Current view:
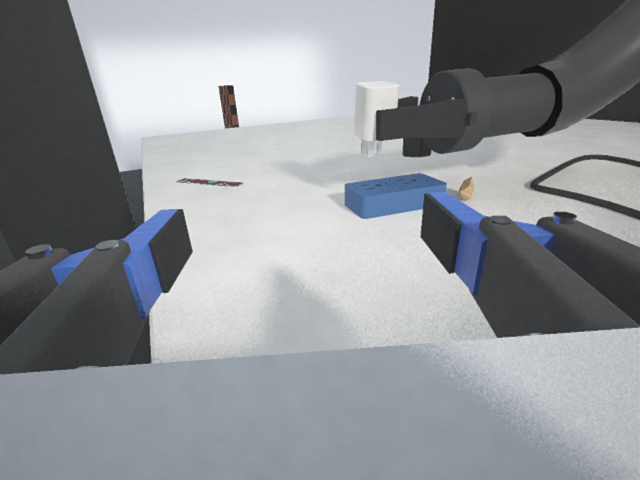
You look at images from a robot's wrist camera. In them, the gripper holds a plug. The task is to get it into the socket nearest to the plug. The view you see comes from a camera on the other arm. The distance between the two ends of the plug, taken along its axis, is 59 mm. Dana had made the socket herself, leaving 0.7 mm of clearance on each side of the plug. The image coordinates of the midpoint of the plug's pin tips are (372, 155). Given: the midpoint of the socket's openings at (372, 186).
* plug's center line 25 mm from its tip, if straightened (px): (373, 126)
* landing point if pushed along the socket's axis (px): (371, 185)
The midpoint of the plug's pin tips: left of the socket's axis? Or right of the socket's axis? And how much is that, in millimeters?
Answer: 0.7 mm left
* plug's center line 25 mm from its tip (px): (374, 126)
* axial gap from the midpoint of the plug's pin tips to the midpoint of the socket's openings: 28.7 mm
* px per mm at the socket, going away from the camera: 0.3
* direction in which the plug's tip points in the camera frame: [0.02, 0.84, 0.54]
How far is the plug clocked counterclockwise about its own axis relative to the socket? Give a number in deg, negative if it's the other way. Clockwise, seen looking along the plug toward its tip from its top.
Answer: 0.0
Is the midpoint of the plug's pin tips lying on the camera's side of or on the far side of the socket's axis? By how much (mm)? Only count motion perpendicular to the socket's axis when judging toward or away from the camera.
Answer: Unclear from this view: probably between 5.0 mm to the camera's side and 9.0 mm to the far side. I'd look again from closer, or from another side.
